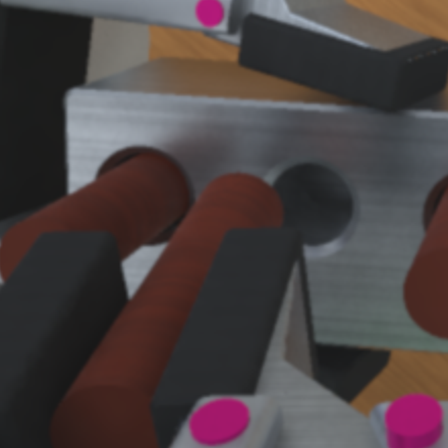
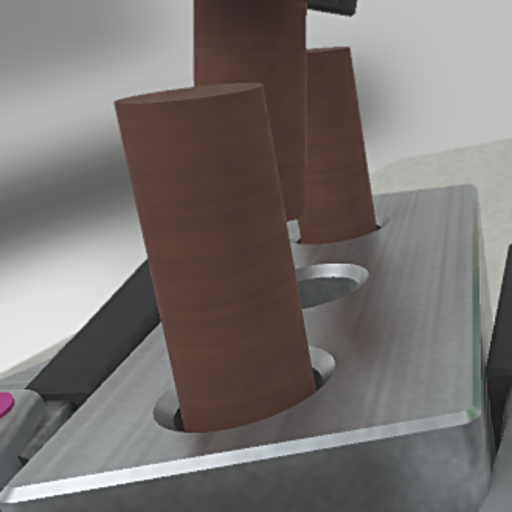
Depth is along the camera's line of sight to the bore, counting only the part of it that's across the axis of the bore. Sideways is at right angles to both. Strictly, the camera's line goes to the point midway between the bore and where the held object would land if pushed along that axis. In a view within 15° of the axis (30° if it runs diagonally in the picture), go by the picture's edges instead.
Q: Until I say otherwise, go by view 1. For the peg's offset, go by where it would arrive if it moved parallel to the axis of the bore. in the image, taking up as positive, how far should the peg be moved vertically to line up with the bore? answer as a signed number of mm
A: -3 mm

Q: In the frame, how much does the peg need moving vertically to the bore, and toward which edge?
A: 3 mm, toward the bottom edge

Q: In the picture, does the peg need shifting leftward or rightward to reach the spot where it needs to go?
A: It needs shifting rightward.

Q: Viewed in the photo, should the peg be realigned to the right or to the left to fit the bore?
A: Right

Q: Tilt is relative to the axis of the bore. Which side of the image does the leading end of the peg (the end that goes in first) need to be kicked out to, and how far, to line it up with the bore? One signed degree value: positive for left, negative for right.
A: -5°

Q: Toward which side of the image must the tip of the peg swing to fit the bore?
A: Right

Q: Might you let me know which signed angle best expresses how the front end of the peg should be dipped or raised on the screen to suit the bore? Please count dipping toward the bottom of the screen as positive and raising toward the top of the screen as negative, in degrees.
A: +8°
